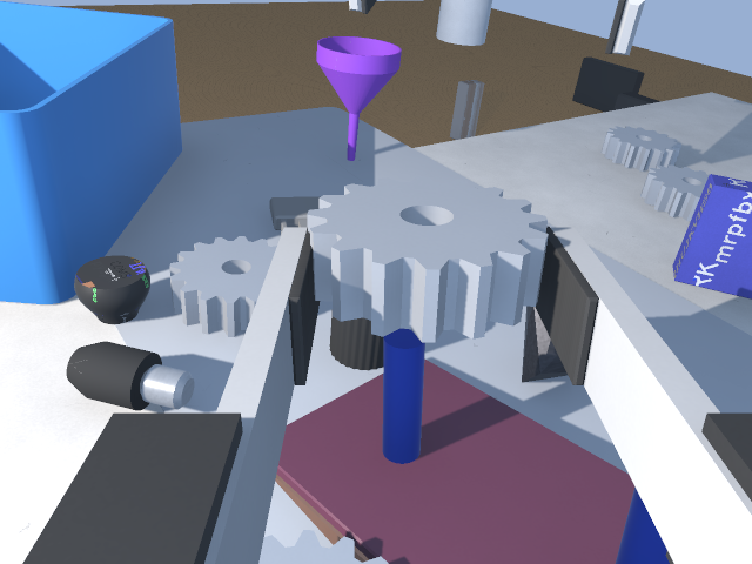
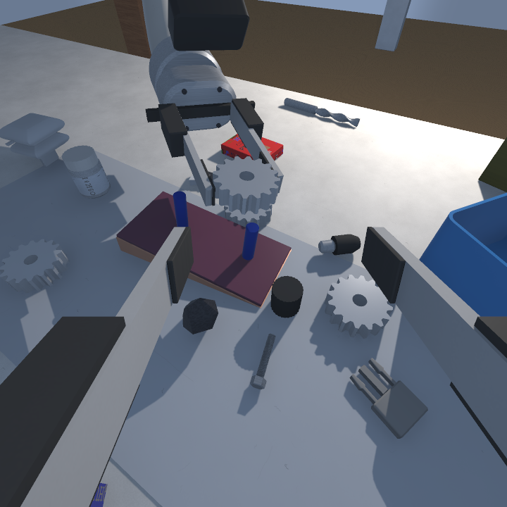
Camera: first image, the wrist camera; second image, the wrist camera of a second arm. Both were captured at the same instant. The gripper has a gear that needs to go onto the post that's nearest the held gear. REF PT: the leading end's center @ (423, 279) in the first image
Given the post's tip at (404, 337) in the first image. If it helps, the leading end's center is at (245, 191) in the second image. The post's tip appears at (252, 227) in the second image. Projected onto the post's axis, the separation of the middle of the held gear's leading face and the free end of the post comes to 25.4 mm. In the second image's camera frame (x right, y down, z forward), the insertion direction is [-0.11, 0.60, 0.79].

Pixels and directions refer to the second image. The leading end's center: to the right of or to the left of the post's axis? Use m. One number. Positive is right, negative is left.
-0.0098
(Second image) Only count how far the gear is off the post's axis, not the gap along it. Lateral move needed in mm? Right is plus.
9.8 mm
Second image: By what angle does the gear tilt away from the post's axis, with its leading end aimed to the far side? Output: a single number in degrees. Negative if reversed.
-1
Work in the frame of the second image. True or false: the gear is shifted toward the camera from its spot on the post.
False
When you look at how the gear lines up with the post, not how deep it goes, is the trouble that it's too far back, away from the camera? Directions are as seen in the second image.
Yes
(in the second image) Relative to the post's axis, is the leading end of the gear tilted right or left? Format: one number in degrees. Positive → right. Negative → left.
1
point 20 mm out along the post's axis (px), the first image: (406, 269)
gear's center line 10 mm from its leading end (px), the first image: (425, 238)
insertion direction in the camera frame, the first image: [0.00, 0.89, 0.45]
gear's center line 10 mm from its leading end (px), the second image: (246, 181)
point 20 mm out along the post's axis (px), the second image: (255, 210)
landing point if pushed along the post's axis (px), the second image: (242, 214)
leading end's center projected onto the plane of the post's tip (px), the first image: (419, 372)
